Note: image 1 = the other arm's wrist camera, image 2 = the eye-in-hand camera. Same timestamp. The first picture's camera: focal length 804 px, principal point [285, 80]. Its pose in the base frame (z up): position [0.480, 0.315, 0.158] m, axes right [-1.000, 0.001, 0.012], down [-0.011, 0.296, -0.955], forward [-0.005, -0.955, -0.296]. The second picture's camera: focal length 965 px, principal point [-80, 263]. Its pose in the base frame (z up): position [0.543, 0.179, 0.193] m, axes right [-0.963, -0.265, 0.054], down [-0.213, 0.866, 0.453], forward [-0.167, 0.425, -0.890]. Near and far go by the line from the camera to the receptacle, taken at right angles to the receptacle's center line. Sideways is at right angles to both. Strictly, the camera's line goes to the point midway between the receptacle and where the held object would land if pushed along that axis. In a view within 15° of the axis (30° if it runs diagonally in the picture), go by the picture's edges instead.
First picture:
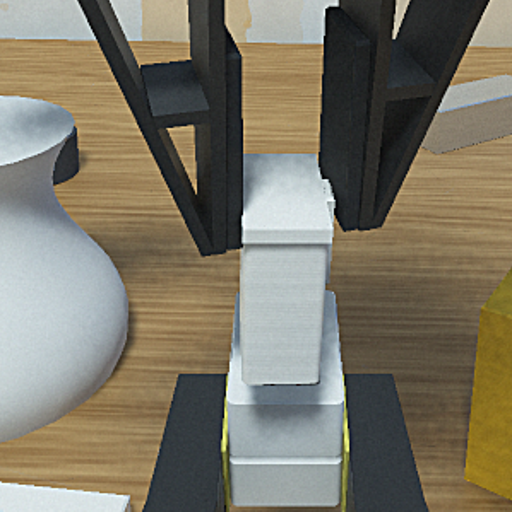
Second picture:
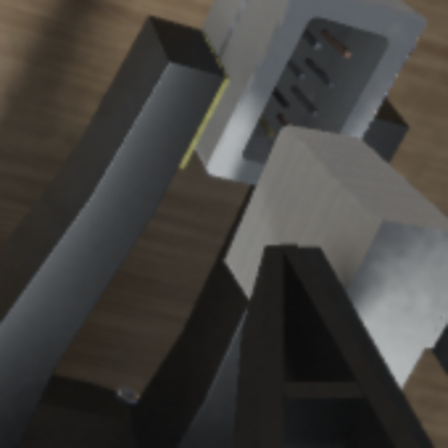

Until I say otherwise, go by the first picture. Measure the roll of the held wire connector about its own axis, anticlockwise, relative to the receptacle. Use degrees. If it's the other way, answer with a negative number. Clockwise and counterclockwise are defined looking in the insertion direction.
4

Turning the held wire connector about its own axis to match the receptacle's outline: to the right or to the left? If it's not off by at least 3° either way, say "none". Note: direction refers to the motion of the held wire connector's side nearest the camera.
Left

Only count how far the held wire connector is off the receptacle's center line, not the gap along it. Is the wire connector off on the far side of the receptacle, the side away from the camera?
No

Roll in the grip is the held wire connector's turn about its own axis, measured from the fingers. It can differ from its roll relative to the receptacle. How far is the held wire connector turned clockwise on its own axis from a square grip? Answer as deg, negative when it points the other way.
11

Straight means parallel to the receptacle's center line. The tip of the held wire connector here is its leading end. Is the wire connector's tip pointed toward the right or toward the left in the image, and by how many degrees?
Toward the left, 2°

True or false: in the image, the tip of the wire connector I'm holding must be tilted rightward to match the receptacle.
True

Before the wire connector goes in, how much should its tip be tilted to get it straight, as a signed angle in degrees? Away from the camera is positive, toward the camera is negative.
+2°

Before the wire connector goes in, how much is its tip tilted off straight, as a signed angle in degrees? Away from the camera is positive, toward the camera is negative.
-2°
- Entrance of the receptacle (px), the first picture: [285, 340]
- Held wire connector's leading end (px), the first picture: [276, 338]
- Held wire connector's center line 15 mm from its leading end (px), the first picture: [280, 253]
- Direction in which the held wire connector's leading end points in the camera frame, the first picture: [-0.03, 0.93, 0.36]
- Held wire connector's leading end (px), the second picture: [291, 202]
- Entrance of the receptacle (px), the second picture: [313, 100]
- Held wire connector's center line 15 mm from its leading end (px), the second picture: [343, 265]
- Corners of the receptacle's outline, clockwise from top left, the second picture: [311, 14], [392, 38], [314, 177], [238, 158]
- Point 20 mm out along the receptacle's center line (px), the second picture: [377, 172]
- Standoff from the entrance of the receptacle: 9.6 mm
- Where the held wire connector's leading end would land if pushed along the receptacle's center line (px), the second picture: [267, 167]
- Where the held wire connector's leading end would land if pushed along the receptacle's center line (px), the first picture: [277, 387]
